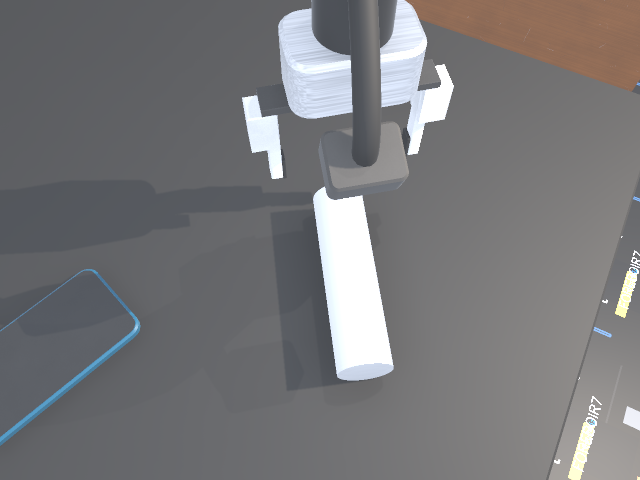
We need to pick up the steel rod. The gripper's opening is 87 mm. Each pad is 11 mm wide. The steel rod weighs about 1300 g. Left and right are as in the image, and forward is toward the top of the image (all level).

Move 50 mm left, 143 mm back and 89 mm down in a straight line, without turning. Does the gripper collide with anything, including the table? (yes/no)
yes
